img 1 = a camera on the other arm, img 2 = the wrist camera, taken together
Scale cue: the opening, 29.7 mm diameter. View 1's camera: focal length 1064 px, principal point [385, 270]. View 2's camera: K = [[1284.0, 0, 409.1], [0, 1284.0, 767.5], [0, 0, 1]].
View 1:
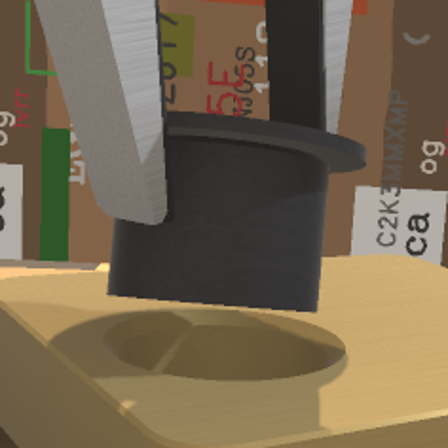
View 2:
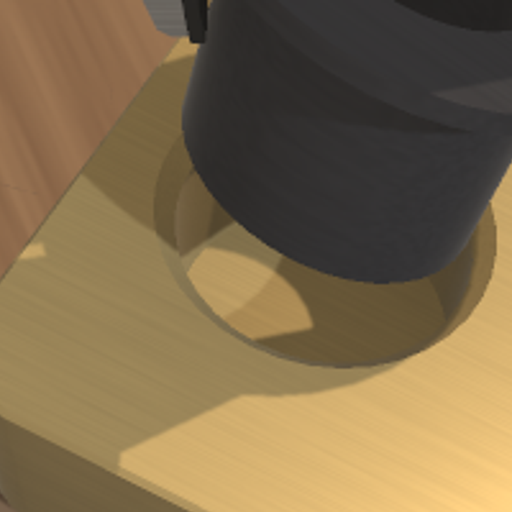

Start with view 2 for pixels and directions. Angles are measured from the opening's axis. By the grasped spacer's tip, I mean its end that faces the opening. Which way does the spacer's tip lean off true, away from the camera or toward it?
Toward
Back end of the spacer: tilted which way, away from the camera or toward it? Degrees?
Away from the camera, 8°
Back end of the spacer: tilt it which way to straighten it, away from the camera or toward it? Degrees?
Toward the camera, 8°
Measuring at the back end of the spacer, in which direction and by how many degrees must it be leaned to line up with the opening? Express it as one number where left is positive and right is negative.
+12°
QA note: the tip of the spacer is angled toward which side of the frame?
Left
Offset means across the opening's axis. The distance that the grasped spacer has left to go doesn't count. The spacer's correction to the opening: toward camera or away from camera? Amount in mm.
Toward camera, 2.5 mm.
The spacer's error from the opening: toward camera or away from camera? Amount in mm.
Away from camera, 2.5 mm.
